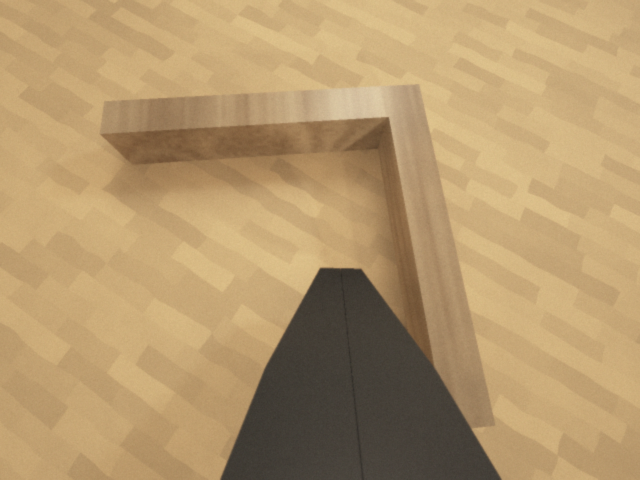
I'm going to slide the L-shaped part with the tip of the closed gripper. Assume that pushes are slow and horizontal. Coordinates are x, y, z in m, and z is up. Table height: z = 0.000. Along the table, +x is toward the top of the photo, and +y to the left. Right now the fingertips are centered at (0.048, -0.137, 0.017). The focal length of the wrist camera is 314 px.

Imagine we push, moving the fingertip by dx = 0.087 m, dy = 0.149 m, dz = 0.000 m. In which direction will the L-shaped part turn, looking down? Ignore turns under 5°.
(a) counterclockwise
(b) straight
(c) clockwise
b

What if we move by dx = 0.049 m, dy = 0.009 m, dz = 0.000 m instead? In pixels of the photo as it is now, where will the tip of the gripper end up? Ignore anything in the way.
(314, 168)

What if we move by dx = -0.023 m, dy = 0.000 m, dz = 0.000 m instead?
(339, 347)

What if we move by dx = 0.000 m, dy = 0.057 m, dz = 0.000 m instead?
(189, 281)
